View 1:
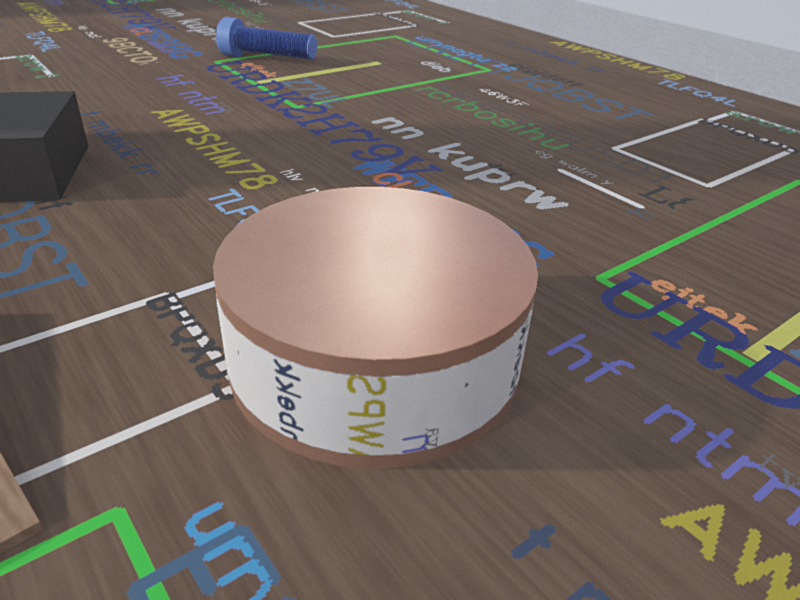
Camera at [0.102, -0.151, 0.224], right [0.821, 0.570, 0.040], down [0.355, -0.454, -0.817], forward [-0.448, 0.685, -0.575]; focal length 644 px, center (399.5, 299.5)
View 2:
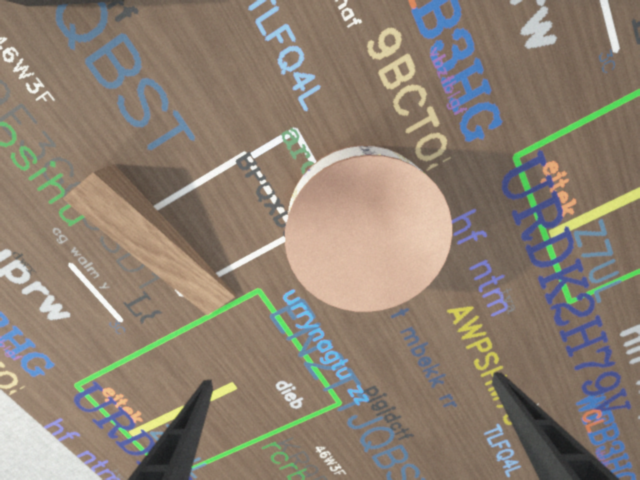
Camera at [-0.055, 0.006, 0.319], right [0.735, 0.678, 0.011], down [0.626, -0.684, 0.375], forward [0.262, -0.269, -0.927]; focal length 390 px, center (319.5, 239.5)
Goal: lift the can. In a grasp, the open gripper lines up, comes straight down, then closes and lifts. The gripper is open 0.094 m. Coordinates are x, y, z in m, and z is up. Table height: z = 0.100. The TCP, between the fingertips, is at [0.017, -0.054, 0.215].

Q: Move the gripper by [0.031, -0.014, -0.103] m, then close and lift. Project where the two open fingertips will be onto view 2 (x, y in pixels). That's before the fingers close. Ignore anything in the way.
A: [281, 303] and [434, 299]

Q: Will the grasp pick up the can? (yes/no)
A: no

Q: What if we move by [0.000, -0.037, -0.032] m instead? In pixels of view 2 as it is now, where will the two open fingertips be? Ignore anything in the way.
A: [179, 381] and [394, 375]

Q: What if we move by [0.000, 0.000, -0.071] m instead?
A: [246, 284] and [433, 279]

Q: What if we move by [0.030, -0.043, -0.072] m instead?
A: [241, 364] and [410, 360]

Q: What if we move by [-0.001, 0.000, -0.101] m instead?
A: [254, 257] and [417, 253]

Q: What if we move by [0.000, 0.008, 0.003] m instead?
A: [224, 378] and [515, 370]

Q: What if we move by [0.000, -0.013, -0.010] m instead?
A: [198, 385] and [452, 379]

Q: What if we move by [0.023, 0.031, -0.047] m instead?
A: [322, 295] and [535, 289]

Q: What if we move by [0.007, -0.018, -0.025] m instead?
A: [214, 375] and [442, 369]
